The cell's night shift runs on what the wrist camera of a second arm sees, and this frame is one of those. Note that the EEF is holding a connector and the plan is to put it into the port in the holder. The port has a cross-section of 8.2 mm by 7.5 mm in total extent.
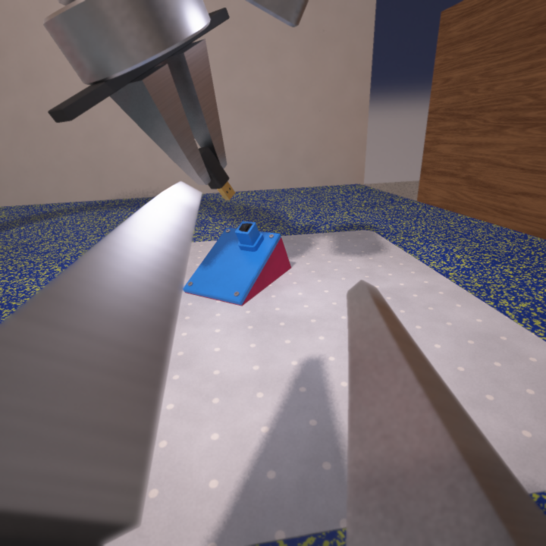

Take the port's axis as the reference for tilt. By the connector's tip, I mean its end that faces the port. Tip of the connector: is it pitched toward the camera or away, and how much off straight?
Toward, 6.3°
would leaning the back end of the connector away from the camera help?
no
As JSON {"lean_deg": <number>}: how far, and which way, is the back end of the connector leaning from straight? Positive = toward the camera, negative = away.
{"lean_deg": -6.3}
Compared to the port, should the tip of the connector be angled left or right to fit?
Left.
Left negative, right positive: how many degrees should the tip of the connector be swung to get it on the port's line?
-11.5°
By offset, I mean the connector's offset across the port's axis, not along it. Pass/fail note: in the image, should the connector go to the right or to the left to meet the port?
To the right
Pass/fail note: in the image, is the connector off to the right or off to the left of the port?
Off to the left
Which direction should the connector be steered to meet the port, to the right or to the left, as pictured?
It should be steered to the right.
